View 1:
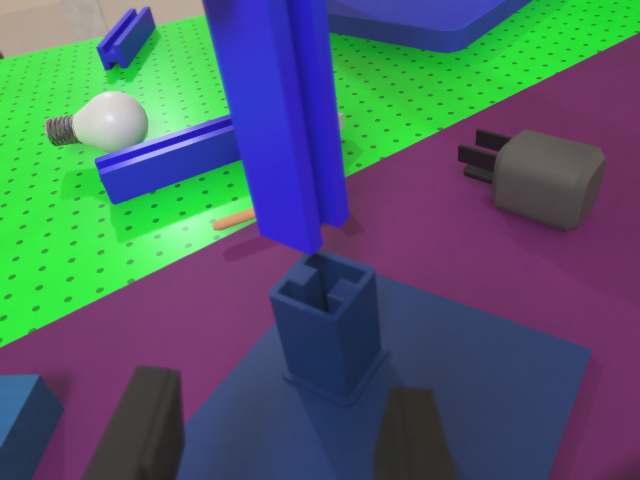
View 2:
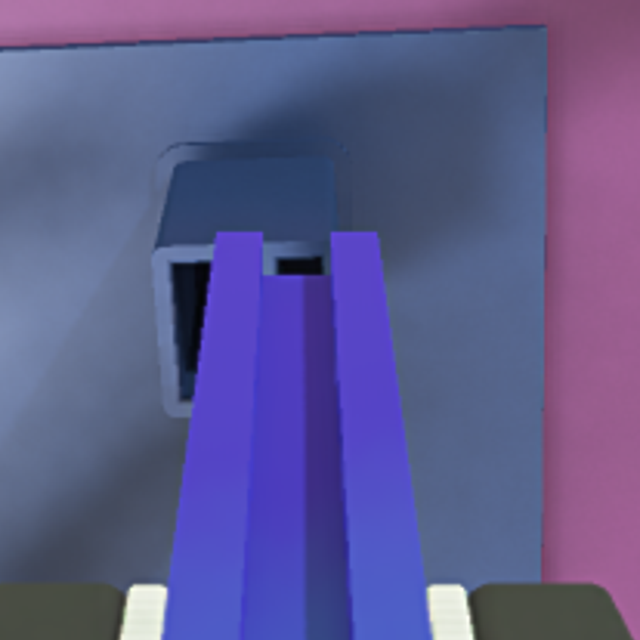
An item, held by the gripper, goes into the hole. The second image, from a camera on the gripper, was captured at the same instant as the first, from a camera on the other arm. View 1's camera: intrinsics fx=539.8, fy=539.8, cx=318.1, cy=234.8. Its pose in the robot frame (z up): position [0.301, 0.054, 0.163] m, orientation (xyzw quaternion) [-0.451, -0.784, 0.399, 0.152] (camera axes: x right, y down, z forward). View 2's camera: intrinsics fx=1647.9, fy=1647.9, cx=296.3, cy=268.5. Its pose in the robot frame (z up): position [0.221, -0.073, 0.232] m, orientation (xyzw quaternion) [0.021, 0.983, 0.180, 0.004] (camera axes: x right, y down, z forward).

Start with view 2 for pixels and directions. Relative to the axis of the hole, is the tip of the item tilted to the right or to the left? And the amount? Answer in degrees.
0.0°
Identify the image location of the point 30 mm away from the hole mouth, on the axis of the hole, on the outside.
(241, 462)
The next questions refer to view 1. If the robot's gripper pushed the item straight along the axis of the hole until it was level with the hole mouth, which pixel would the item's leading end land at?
(310, 259)
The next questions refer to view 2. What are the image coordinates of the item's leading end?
(296, 303)
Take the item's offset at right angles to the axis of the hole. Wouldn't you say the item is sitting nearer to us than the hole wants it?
Yes
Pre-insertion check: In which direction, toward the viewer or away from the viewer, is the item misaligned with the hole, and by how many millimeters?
Toward the viewer, 7.3 mm
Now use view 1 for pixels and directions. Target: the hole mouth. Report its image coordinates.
(322, 281)
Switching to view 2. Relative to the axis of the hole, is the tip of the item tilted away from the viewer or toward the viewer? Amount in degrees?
0.0°
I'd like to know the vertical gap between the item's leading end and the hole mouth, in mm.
9.9 mm
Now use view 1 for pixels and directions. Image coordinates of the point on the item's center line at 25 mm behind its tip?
(289, 139)
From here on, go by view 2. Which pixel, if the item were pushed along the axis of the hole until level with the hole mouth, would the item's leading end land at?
(296, 267)
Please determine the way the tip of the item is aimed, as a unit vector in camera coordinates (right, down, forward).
[0.00, -0.35, 0.94]
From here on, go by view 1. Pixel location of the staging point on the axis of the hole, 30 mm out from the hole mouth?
(305, 178)
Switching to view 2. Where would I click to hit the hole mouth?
(250, 330)
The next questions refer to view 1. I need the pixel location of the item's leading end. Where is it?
(305, 229)
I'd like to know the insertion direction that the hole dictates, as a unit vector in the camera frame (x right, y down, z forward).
[0.12, 0.76, 0.63]
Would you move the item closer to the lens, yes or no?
Yes
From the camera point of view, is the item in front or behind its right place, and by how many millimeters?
Behind, 8.4 mm
